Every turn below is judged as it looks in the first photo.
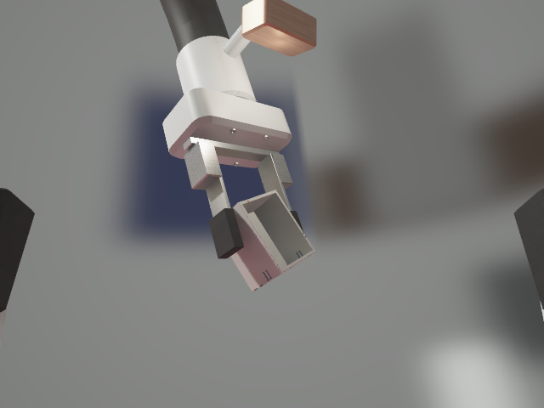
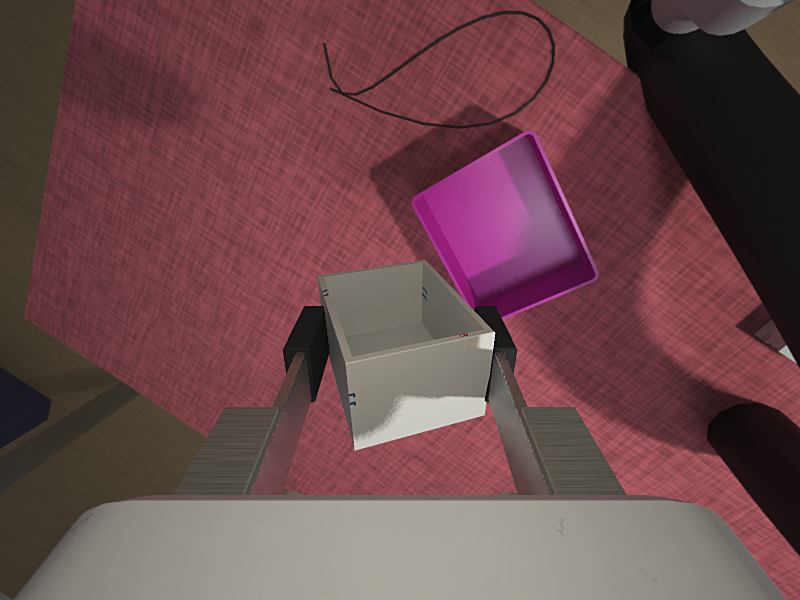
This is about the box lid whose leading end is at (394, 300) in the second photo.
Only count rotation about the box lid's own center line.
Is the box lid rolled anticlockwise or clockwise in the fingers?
anticlockwise
